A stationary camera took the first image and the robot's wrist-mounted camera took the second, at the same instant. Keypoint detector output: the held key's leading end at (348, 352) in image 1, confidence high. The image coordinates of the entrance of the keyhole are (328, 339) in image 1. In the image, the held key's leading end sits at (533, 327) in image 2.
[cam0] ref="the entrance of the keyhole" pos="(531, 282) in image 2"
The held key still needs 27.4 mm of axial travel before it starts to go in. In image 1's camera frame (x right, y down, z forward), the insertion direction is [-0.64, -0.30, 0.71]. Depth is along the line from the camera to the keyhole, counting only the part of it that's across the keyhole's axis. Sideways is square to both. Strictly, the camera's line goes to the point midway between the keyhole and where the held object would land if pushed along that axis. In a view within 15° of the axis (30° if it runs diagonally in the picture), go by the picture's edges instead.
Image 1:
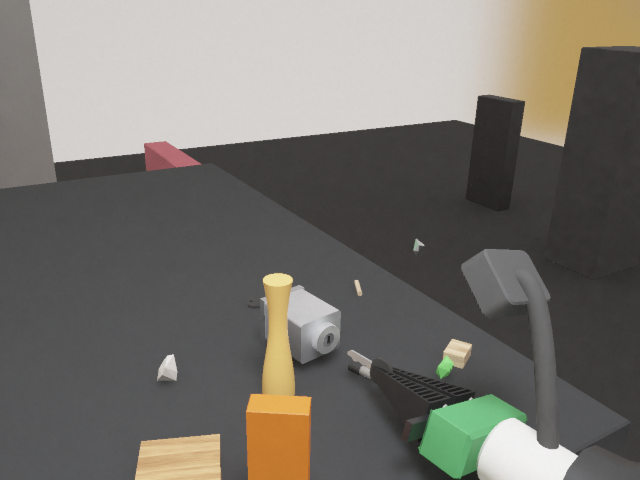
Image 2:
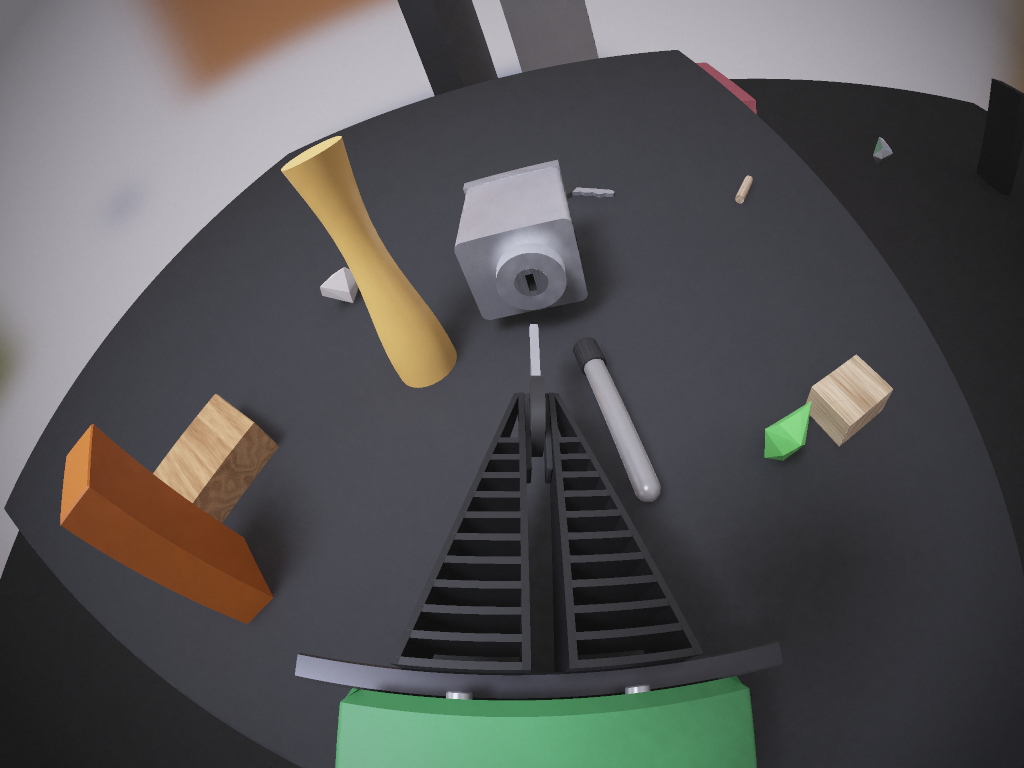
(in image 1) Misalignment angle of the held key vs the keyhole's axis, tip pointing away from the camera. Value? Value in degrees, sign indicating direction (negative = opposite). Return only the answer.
1

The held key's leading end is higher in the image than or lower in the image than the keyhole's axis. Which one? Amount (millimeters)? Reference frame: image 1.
0.0 mm

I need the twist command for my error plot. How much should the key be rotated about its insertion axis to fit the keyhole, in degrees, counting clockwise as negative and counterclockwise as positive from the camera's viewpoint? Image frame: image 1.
16°

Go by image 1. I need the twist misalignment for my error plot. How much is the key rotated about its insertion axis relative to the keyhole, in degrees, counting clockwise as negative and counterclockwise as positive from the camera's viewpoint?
-16°
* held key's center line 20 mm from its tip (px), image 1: (364, 362)
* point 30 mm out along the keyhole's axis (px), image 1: (350, 354)
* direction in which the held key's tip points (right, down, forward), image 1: [-0.64, -0.27, 0.72]
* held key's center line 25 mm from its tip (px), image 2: (535, 377)
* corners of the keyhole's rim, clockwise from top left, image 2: (524, 275), (532, 273), (537, 289), (529, 291)
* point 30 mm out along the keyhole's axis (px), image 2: (533, 332)
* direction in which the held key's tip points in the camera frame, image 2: [0.01, -0.72, 0.69]
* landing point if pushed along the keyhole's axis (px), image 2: (531, 282)
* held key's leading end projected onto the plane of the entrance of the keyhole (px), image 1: (328, 339)

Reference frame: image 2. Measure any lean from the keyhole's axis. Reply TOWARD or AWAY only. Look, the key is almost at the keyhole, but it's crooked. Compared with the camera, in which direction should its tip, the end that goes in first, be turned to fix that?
TOWARD

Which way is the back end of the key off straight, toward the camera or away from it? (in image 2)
Toward the camera, by 2°.
